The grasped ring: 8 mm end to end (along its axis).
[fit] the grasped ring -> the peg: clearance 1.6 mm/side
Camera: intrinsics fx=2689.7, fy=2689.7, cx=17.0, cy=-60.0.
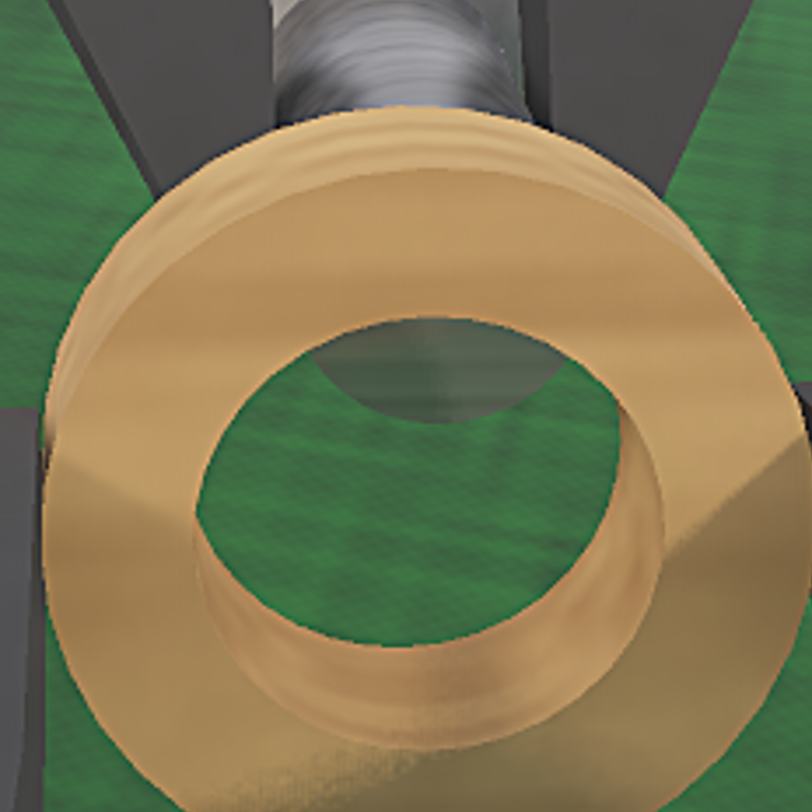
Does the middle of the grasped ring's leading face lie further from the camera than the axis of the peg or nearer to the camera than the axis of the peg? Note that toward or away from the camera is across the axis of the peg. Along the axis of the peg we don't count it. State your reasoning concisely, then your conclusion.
Leading end at (401, 448), peg at (442, 287)
Gap along the axis ≈ 18.7 mm
Pushed straight on, it lands at (353, 252)
Its miss has a component of 56.3 px nearer to the camera
Scale that way ≈ 20.39 px/mm
Offset = 56.3 / 20.39 = 2.8 mm
Answer: nearer
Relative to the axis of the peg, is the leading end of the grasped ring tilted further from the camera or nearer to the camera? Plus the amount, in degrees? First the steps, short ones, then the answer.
If it were straight, the grasped ring would be seen about 28° from end-on
It's seen about 25° from end-on
Its back end leans 28 - 25 = 3° nearer to the camera, so its leading end points further from the camera
Answer: 3 degrees further
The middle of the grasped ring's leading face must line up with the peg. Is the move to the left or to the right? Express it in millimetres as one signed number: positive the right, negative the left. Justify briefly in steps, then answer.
Leading end at (401, 448), peg at (442, 287)
Gap along the axis ≈ 18.7 mm
Pushed straight on, it lands at (353, 252)
Its miss has a component of 76.9 px to the left
Scale that way ≈ 22.28 px/mm
Offset = 76.9 / 22.28 = 3.5 mm
Answer: +3.5
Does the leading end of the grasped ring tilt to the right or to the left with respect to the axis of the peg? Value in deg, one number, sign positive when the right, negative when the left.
-1
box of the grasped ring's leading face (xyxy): [44, 105, 760, 770]
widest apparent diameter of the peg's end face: 303 px
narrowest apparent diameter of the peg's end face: 274 px
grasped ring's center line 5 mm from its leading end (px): (418, 504)
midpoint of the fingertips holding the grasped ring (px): (409, 465)
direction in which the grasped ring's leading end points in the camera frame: [0.02, -0.23, 0.97]
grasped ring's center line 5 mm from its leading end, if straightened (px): (417, 512)
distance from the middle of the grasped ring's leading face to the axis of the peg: 4.4 mm
